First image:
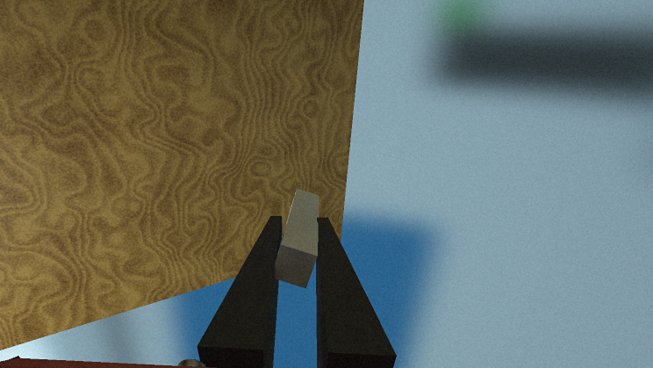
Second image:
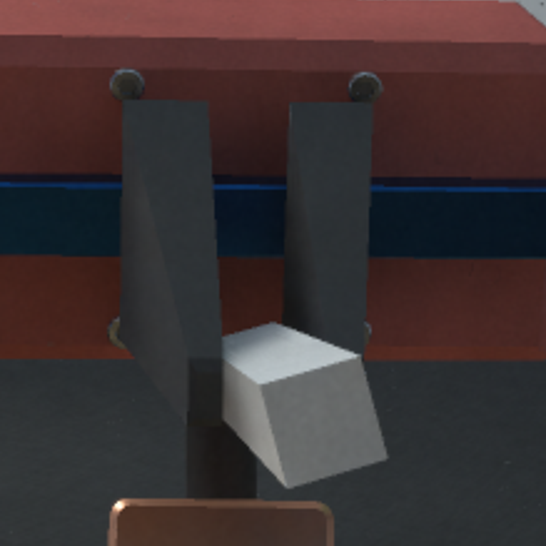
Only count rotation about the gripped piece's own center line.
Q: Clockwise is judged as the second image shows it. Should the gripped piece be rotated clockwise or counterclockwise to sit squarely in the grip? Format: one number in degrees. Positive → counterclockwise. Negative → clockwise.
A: -15.7
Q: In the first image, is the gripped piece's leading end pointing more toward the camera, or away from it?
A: away
